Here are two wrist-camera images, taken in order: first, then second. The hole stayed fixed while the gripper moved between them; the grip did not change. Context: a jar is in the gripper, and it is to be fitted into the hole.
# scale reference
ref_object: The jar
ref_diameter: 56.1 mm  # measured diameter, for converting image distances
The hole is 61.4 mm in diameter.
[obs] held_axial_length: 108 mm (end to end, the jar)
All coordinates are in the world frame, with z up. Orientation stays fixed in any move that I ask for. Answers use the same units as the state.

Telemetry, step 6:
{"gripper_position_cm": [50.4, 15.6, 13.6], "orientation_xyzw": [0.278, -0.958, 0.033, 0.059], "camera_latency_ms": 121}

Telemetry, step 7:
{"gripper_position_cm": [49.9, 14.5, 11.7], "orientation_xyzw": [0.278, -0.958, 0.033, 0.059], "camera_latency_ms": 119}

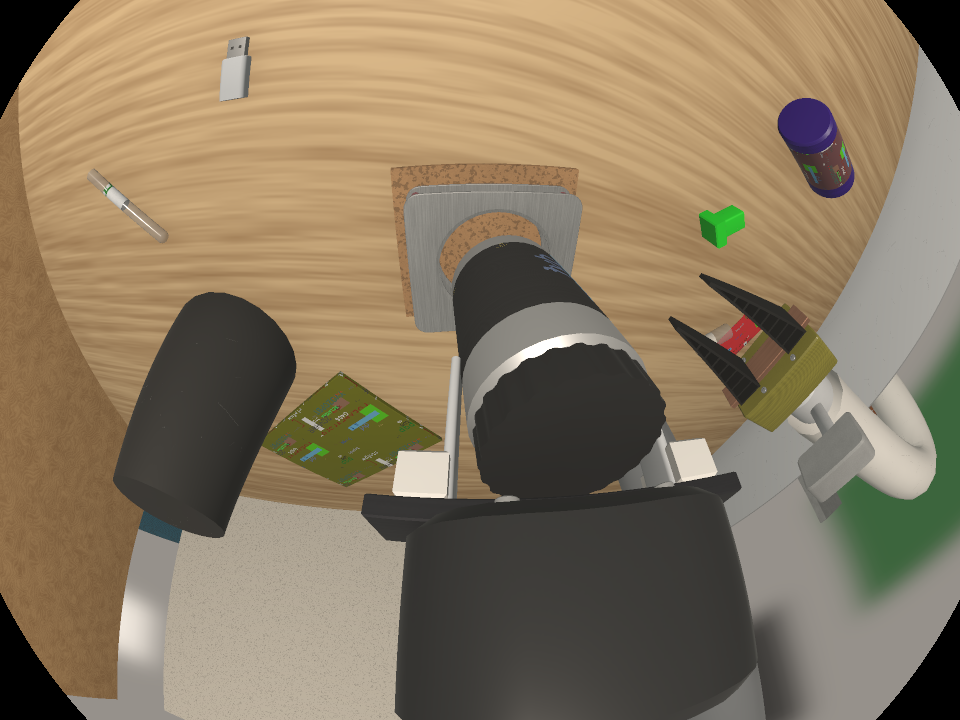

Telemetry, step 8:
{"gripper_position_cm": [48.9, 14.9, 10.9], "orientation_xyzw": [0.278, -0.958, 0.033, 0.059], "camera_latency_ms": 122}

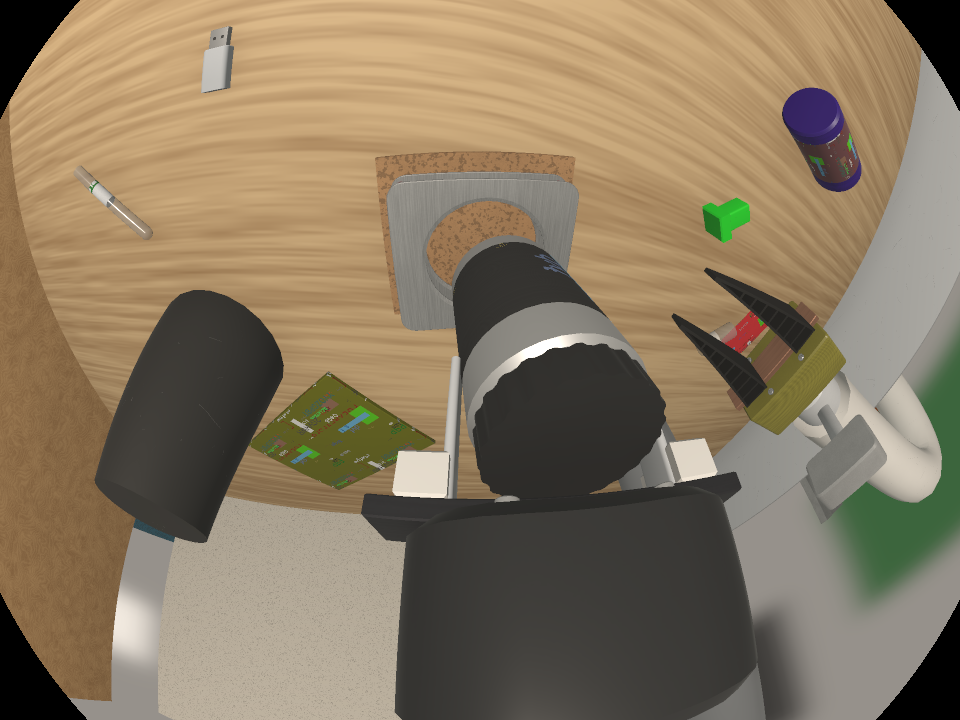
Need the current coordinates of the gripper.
[48.9, 14.9, 10.9]
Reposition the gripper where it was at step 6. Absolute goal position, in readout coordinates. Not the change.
[50.4, 15.6, 13.6]
